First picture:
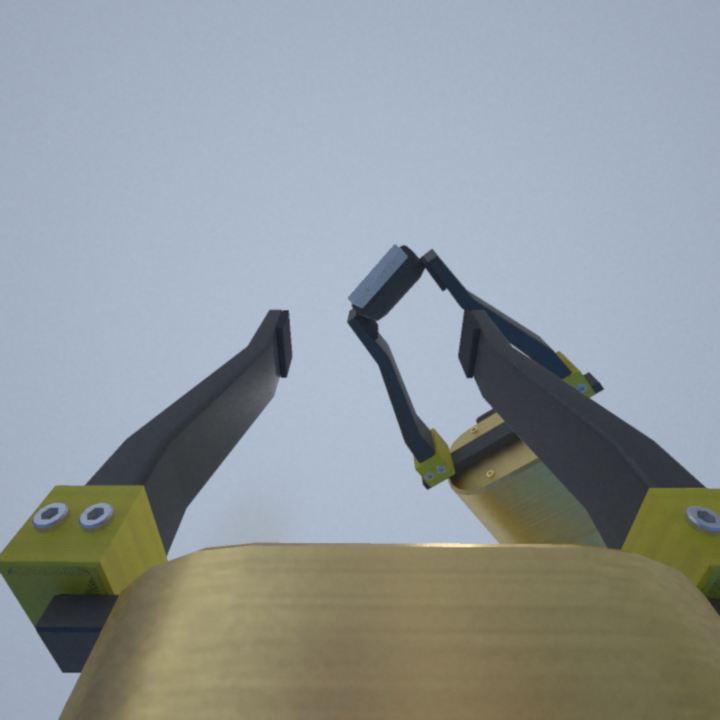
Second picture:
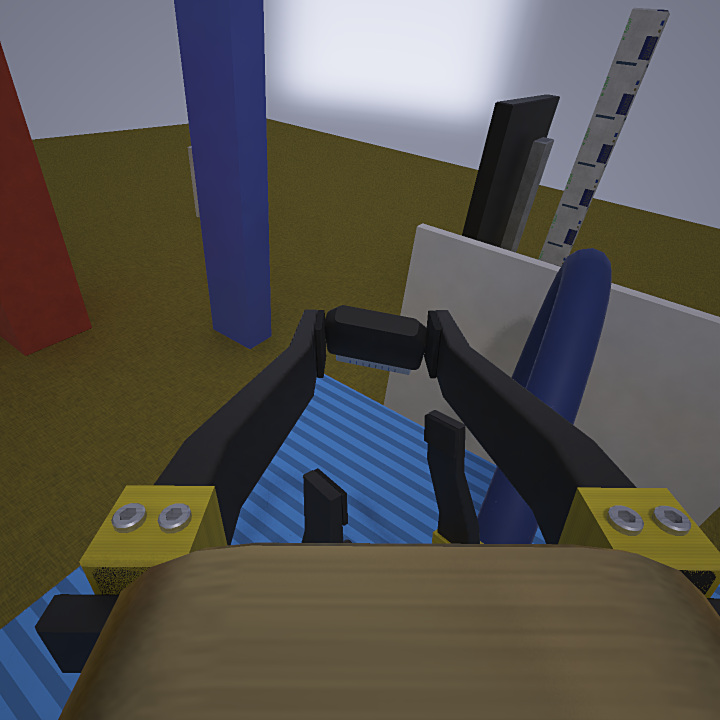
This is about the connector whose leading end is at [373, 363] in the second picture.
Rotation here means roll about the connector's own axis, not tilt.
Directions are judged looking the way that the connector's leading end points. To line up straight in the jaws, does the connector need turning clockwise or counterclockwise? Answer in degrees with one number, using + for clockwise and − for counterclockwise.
-12

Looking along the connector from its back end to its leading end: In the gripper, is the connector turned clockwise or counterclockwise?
Clockwise

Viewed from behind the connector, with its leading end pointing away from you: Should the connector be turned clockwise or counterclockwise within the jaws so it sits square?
Counterclockwise

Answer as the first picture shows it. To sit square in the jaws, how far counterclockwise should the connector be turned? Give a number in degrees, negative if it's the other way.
-12
